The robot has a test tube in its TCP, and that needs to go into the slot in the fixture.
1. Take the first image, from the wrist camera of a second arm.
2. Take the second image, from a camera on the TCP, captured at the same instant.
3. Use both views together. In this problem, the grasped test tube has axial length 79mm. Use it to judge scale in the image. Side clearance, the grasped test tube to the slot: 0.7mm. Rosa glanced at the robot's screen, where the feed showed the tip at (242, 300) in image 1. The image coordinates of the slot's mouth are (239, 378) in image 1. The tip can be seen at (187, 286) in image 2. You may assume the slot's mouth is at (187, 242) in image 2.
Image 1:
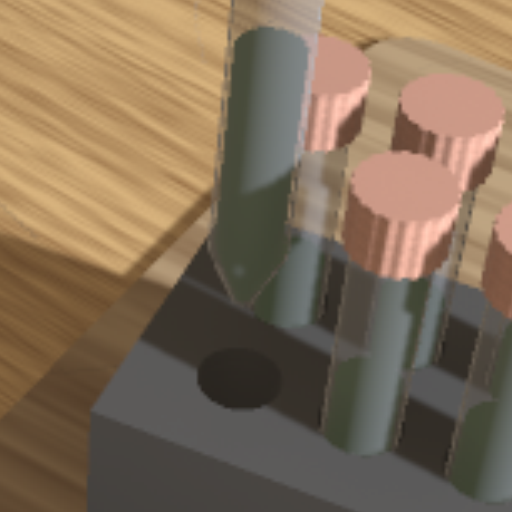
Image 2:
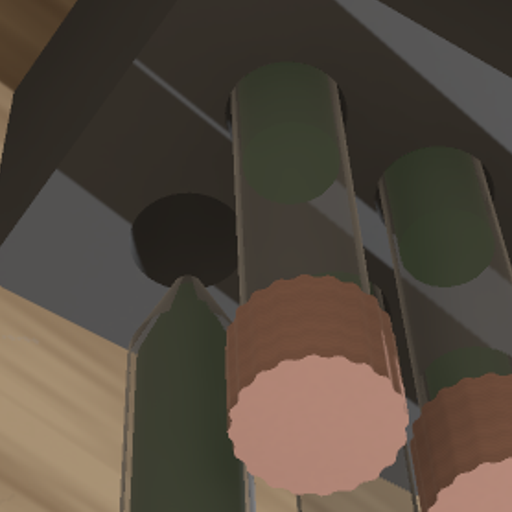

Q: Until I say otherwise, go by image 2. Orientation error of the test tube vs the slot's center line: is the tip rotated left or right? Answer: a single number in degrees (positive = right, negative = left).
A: 0
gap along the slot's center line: 0.0121 m
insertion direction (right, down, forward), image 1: [-0.03, 0.73, 0.68]
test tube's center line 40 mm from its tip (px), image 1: (268, 72)
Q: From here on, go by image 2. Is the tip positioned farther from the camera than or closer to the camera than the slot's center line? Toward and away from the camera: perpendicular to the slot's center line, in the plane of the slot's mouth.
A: closer
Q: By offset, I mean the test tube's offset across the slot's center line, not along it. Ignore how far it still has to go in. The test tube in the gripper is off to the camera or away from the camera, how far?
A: To the camera, 3.7 mm.
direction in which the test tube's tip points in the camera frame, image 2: [0.00, -0.39, 0.92]
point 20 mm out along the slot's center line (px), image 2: (187, 373)
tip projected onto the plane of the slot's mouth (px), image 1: (235, 359)
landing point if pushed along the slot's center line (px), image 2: (187, 212)
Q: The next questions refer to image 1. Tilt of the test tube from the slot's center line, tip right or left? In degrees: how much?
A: 0°
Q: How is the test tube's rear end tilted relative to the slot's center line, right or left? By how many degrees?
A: 0°
